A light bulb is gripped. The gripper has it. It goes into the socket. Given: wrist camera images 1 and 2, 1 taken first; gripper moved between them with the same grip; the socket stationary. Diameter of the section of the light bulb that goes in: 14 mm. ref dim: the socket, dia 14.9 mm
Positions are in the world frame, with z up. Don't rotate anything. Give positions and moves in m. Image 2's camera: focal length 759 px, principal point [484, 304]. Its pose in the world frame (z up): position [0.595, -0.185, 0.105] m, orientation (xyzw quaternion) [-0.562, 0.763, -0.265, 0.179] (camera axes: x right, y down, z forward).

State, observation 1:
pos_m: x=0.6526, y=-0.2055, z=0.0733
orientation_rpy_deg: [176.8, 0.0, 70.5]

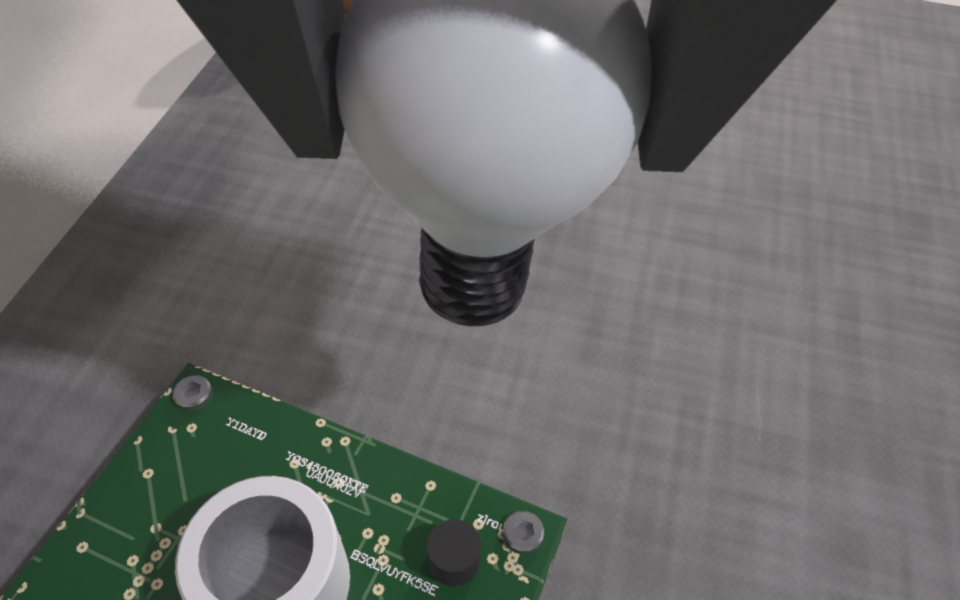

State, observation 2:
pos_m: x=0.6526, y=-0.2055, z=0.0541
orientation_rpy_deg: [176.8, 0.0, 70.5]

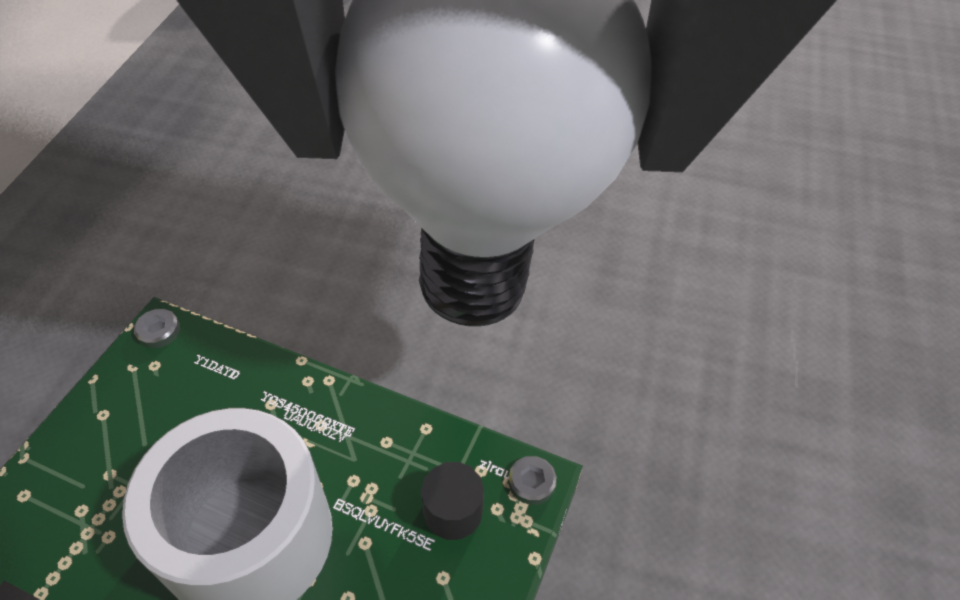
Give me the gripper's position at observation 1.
x=0.6526, y=-0.2055, z=0.0733
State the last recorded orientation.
[176.8, 0.0, 70.5]
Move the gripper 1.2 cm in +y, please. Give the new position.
x=0.6526, y=-0.1935, z=0.0541
